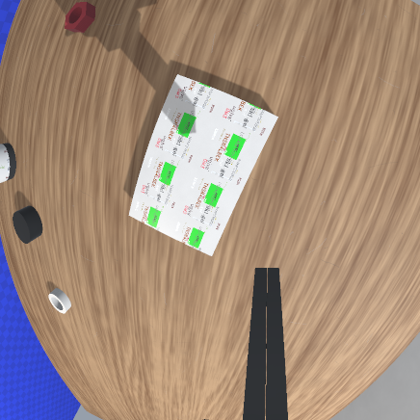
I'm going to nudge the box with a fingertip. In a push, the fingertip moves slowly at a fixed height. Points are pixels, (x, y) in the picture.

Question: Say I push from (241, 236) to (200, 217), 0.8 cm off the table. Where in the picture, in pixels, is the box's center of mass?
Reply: (196, 167)

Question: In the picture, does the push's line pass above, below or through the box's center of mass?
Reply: Below it

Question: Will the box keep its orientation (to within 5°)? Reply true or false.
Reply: false
